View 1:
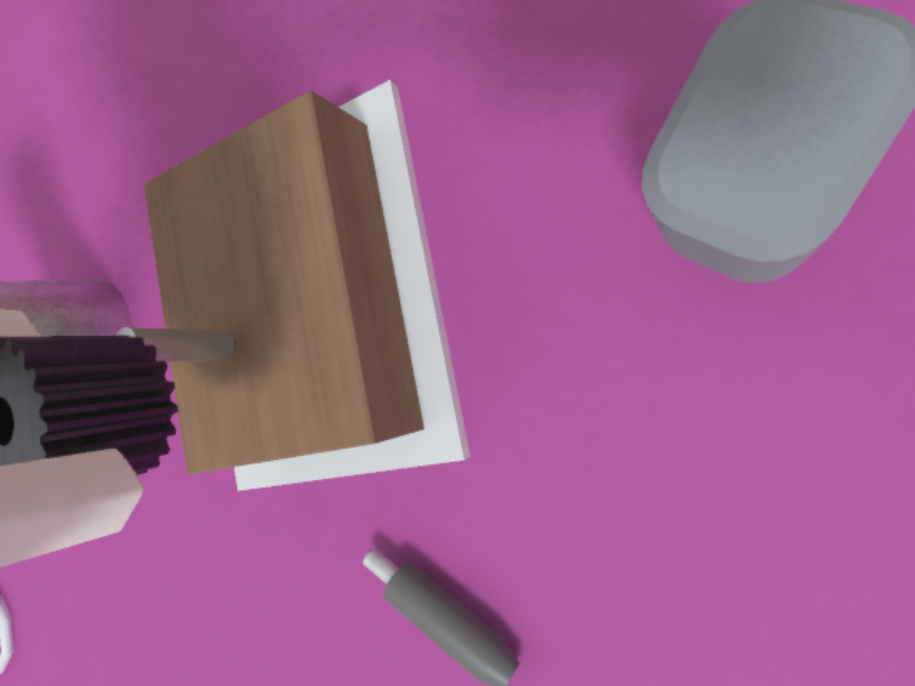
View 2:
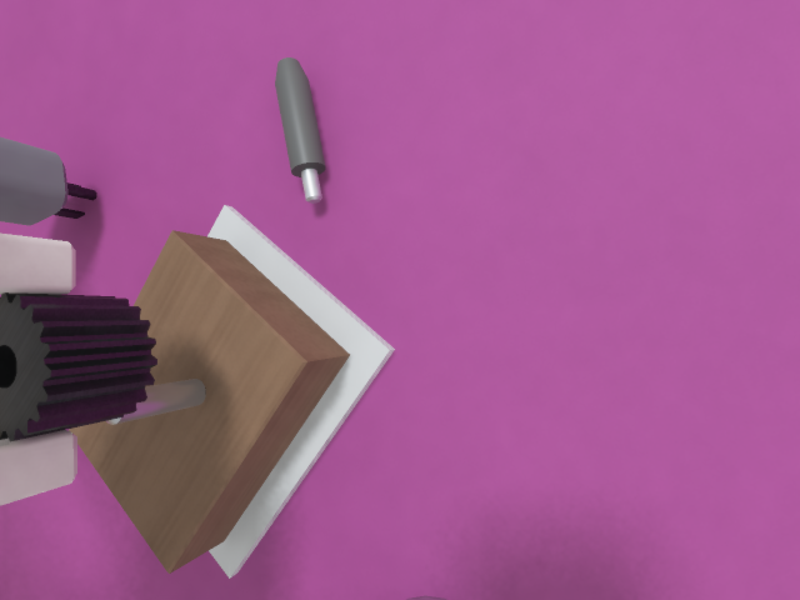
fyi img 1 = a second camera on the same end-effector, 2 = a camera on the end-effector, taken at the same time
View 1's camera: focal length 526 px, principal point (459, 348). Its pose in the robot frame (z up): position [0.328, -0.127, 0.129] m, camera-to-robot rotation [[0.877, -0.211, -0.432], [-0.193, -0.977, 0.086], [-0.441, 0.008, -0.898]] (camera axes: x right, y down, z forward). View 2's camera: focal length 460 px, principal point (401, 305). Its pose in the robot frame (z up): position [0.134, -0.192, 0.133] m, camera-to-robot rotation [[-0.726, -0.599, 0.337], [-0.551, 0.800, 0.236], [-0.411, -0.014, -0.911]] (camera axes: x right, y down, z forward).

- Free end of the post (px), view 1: (119, 345)
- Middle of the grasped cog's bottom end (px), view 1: (133, 404)
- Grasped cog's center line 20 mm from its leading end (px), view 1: (21, 418)
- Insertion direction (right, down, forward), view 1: [0.44, -0.01, 0.90]
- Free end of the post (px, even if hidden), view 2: (106, 409)
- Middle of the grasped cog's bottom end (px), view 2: (114, 356)
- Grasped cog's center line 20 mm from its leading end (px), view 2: (20, 365)
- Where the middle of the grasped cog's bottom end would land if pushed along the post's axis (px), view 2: (120, 356)
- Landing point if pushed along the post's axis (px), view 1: (140, 403)
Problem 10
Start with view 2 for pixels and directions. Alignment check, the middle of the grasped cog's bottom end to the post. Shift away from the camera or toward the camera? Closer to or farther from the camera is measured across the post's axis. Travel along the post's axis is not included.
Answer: Away
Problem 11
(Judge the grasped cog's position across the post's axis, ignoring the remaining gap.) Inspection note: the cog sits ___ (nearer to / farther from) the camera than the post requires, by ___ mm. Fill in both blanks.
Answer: Nearer to, 7.1 mm
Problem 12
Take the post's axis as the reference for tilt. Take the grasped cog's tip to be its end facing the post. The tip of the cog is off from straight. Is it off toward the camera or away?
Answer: away
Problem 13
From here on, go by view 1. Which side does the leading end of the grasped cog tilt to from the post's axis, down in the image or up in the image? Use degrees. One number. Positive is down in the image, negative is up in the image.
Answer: -1
